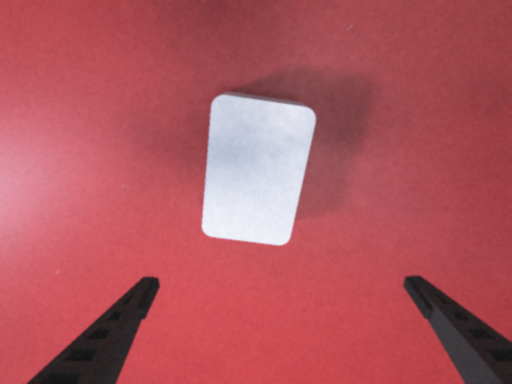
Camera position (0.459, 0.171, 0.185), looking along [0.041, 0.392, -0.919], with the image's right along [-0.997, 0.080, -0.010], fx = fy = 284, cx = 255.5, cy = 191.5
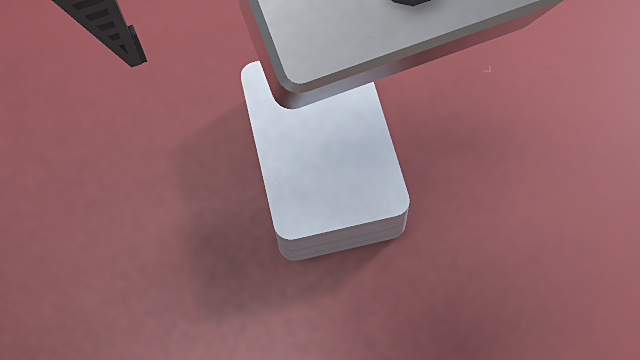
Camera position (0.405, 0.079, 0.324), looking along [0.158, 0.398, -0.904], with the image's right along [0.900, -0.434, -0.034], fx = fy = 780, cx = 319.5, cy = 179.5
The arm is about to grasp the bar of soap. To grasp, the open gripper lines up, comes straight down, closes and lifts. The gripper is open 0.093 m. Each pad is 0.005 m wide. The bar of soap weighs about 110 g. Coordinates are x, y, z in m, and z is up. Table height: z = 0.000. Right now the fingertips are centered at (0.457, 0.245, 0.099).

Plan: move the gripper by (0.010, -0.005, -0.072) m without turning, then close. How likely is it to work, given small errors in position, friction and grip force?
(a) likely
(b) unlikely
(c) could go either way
c

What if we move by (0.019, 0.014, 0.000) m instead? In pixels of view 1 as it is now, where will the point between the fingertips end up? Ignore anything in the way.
(234, 310)

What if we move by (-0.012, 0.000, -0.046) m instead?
(296, 220)
